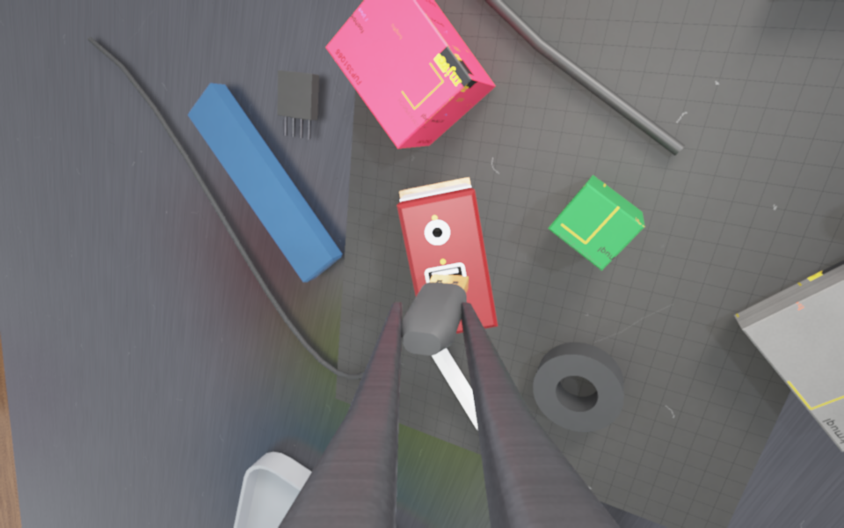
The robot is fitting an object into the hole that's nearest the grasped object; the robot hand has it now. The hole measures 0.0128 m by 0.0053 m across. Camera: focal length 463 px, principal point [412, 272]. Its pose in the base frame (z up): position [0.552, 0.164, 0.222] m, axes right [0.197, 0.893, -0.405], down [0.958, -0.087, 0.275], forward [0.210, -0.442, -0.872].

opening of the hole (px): [445, 275]
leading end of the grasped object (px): [450, 280]
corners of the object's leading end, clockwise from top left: [433, 273], [468, 276], [468, 288], [433, 285]
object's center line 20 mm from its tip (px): [438, 308]
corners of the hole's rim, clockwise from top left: [427, 271], [461, 265], [463, 279], [430, 285]
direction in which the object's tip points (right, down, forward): [0.26, -0.39, 0.88]
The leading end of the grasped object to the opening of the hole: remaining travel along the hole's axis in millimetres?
Unclear from nearly end-on: probably 3 to 21 mm. A look from the side would settle it.
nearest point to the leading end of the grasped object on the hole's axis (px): [446, 286]
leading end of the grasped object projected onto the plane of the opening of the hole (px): [449, 270]
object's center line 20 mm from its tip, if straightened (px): [453, 296]
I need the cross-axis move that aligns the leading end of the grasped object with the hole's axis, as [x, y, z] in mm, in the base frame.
[1.8, -1.6, 0.6]
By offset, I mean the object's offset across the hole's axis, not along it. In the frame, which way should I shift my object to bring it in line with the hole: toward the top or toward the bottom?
bottom
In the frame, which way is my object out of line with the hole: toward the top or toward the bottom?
top
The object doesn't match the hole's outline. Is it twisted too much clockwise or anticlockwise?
clockwise
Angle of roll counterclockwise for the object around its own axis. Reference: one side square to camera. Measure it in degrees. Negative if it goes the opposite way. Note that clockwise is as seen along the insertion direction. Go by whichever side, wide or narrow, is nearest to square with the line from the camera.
22
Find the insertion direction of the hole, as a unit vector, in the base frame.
[0.00, -0.37, -0.93]
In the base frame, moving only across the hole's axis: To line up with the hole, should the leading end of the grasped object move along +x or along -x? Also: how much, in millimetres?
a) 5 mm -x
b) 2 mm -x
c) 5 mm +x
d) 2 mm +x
d
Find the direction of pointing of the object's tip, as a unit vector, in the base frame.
[-0.14, -0.12, -0.98]
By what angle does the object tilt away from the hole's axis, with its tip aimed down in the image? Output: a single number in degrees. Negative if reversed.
-11
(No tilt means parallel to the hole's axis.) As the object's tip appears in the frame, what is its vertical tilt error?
Tip tilted up
